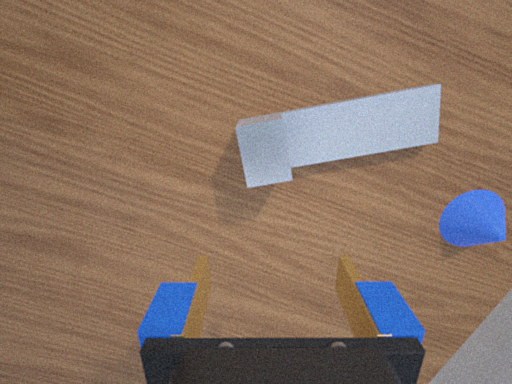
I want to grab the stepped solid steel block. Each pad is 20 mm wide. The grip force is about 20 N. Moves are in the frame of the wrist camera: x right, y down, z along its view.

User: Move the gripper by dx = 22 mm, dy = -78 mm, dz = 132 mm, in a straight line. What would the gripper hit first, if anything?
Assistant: The stepped solid steel block

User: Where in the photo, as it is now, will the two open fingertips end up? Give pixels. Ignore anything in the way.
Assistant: (255, 152) and (320, 151)

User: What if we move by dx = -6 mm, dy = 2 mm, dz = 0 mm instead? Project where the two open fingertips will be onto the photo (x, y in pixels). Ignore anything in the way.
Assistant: (197, 276) and (324, 275)

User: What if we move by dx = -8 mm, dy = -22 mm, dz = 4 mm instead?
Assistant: (195, 227) and (319, 226)

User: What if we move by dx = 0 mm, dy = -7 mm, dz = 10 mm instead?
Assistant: (212, 253) and (331, 252)

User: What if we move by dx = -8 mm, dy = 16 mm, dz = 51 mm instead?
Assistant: (210, 274) and (302, 274)
